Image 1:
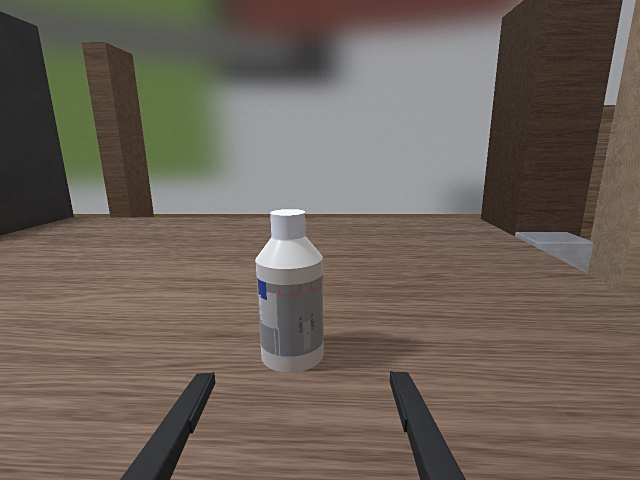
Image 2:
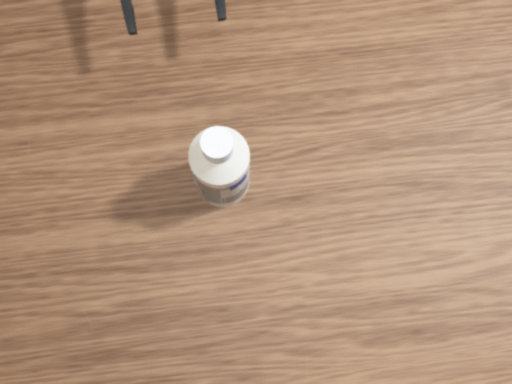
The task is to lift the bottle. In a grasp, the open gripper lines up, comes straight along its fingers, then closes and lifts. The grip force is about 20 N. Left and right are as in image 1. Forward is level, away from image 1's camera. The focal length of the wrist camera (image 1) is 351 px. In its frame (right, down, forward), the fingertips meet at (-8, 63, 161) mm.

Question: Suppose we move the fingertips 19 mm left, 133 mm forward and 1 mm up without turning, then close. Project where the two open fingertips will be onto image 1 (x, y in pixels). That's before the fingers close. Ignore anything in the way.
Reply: (239, 274) and (336, 273)

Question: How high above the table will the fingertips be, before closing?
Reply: 79 mm

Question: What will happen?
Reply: It's held firmly, and lifts cleanly.

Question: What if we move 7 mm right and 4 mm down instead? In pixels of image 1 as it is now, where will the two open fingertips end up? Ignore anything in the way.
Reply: (230, 386) and (404, 385)

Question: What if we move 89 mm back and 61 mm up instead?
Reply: (30, 396) and (507, 393)
